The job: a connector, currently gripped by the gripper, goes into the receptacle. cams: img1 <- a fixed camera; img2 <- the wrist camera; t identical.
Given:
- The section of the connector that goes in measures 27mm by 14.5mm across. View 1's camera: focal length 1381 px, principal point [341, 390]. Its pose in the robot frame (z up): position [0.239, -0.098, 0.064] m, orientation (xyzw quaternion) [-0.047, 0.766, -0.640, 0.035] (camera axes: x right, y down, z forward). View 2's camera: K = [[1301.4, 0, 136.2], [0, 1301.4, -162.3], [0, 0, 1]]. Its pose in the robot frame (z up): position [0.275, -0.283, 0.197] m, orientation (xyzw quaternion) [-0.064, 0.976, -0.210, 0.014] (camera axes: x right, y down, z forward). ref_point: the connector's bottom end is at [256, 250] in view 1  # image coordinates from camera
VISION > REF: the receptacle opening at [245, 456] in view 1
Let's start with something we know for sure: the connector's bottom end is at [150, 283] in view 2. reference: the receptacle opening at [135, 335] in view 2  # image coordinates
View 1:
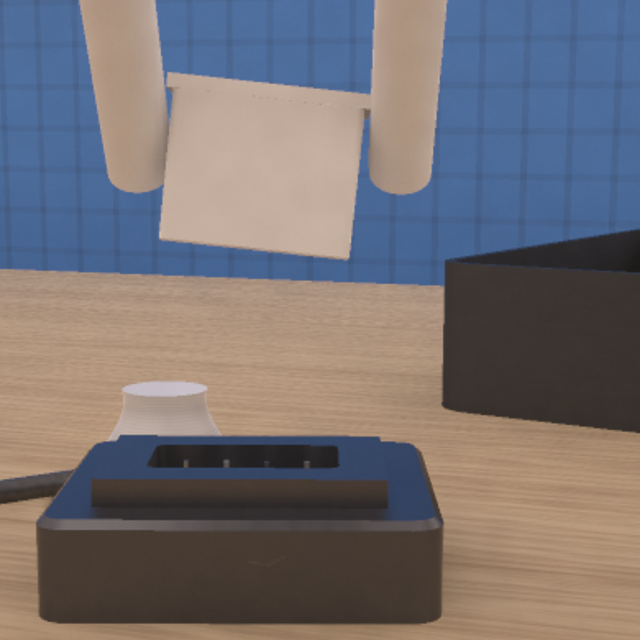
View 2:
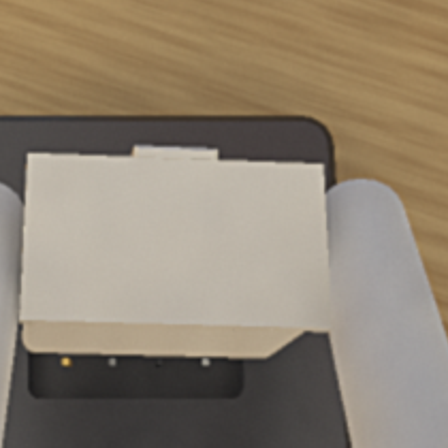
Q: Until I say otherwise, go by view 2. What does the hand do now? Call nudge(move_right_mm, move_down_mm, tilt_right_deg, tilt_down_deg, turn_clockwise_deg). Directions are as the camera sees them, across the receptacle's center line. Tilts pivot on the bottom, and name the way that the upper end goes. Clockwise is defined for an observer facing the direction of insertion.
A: nudge(-1.6, 3.5, -6, 5, -1)
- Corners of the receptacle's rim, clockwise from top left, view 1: [157, 444], [338, 445], [339, 468], [145, 467]
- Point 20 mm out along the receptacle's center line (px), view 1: [244, 320]
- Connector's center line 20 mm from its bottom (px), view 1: [270, 111]
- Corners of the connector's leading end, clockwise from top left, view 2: [28, 211], [270, 220], [275, 358], [21, 351]
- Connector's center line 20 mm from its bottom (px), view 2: [173, 245]
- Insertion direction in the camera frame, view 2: [0.00, 0.41, 0.91]
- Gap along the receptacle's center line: 29.9 mm
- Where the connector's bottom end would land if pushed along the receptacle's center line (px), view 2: [147, 306]
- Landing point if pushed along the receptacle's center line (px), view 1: [256, 450]
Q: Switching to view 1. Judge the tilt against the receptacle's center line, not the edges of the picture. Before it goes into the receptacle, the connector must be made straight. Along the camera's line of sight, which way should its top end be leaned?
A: Toward the camera
